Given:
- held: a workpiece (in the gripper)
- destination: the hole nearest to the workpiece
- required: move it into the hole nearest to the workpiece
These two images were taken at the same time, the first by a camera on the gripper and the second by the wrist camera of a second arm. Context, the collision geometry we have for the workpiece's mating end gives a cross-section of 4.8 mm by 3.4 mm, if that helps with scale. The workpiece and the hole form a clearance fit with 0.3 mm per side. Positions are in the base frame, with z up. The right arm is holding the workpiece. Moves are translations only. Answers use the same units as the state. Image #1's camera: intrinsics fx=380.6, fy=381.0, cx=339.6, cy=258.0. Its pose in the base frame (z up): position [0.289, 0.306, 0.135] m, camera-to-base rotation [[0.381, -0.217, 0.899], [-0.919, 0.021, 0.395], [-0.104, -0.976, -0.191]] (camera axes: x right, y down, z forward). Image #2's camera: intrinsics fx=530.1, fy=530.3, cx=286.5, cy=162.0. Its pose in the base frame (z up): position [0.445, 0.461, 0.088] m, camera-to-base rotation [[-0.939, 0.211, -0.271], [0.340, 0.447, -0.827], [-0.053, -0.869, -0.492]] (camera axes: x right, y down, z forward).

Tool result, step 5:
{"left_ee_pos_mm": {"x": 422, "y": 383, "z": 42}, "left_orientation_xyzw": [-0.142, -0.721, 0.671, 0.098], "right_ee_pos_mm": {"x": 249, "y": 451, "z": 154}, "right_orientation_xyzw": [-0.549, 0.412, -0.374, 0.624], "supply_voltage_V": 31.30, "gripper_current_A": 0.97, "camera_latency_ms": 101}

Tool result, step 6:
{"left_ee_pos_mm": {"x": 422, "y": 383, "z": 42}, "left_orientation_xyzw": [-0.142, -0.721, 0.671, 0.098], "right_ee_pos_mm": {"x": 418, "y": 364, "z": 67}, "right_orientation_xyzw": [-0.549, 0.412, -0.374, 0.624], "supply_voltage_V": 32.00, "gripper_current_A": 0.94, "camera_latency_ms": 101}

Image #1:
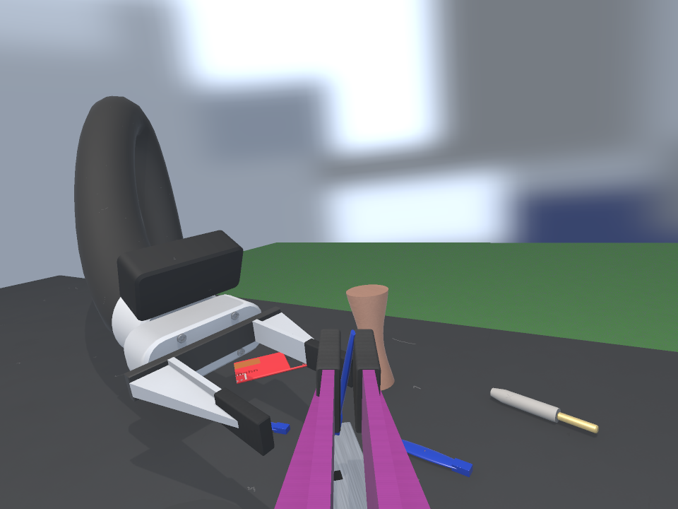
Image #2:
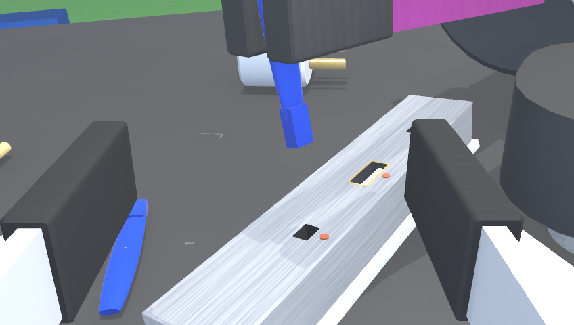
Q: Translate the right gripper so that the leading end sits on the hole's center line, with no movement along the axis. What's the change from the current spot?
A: {"x": 1, "y": 0, "z": 0}
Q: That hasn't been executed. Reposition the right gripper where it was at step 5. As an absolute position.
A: {"x": 249, "y": 451, "z": 154}
